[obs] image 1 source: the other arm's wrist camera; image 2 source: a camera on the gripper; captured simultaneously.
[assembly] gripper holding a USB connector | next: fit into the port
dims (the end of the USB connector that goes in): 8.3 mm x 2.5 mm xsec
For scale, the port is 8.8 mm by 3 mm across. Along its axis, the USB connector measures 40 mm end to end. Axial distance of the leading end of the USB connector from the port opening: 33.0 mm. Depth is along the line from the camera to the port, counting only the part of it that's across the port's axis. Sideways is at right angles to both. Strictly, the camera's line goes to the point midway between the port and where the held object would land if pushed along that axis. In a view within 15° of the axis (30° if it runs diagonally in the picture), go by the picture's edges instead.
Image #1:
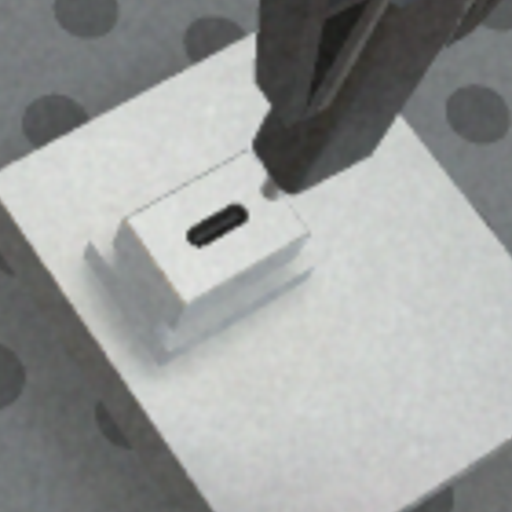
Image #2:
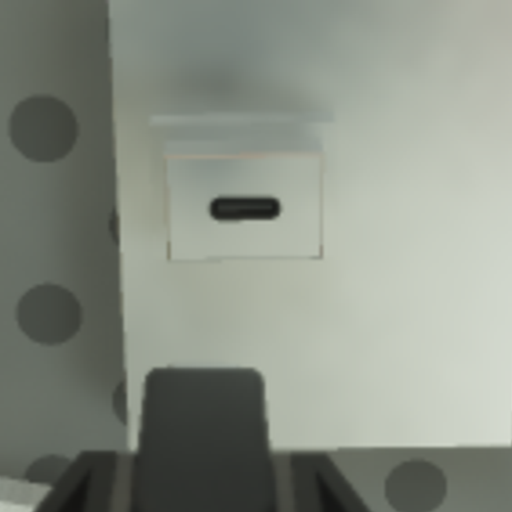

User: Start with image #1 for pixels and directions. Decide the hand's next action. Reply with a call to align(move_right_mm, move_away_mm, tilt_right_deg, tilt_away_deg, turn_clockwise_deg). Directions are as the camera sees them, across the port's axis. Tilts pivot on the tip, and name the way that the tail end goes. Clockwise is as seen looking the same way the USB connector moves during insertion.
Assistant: align(-4.9, 7.9, 0, -1, -2)
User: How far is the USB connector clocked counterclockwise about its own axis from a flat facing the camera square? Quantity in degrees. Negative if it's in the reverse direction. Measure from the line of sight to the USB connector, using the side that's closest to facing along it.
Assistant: -28.6
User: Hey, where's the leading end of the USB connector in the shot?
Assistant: (294, 178)
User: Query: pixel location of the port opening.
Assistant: (217, 225)
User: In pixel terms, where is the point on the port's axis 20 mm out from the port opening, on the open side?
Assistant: (255, 153)
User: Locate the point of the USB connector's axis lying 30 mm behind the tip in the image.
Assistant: (379, 32)
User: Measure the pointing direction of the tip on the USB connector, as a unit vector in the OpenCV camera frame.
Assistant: [-0.08, 0.41, 0.91]
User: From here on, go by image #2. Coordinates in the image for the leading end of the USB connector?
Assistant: (204, 373)
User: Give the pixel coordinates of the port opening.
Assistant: (244, 208)
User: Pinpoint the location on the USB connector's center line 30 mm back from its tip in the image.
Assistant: (203, 506)
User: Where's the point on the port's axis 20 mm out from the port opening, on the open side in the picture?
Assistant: (246, 259)
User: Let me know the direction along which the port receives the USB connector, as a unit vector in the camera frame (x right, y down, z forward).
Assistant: [0.01, -0.38, 0.93]
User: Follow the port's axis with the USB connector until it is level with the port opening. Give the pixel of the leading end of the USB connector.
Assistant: (208, 272)
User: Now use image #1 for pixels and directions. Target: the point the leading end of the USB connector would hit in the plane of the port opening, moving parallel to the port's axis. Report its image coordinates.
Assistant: (225, 296)
